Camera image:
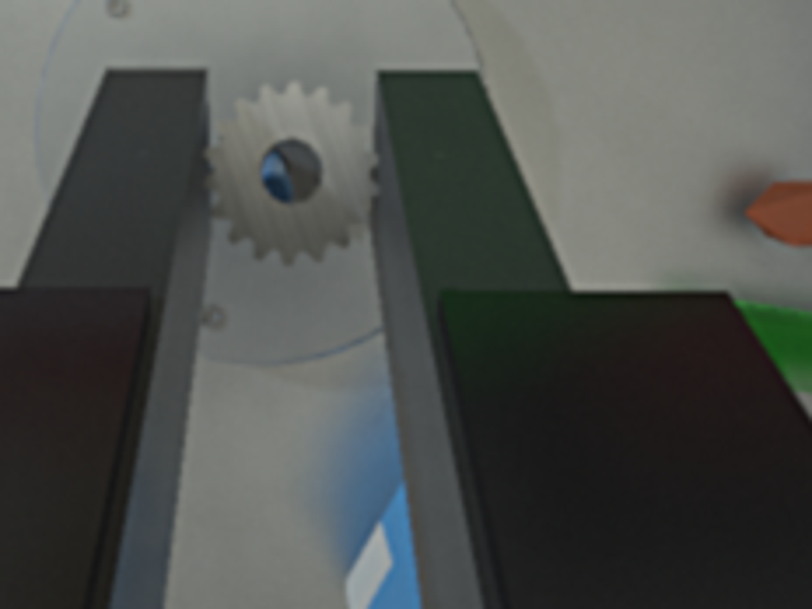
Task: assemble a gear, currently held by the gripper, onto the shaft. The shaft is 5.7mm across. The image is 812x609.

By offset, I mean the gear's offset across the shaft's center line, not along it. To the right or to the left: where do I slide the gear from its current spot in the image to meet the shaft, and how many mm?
To the left, 2.2 mm
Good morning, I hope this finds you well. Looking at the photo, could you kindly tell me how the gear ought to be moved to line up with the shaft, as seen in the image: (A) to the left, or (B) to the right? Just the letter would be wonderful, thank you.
A
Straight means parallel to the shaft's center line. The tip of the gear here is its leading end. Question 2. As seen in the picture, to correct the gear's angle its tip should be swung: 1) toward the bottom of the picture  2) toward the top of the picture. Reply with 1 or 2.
2
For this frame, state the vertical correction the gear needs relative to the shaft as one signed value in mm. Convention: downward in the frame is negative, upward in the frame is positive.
-3.9 mm
